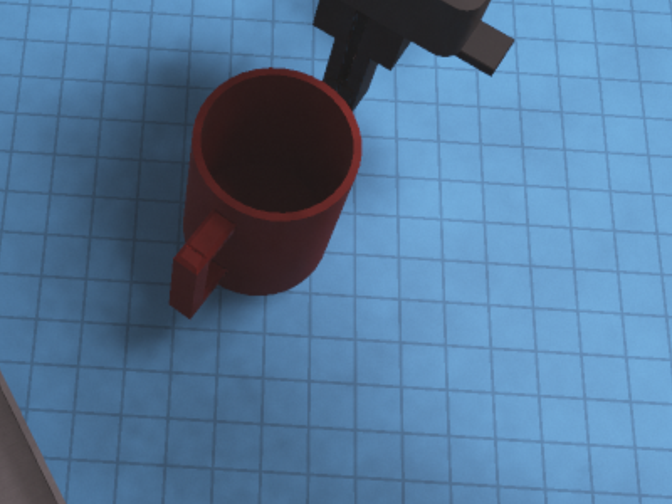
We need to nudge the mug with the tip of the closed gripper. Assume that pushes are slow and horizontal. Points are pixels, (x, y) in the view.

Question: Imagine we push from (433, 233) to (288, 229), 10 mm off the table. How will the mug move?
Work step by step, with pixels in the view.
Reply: In the view, it goes mostly left.
The center of mass is at (256, 203). Projected to the push's height, it's at (250, 228).
The push's line passes through the center of mass.
Pushing left, through the center of mass, slides it with almost no turn.
Answer: It slides along with almost no turn.
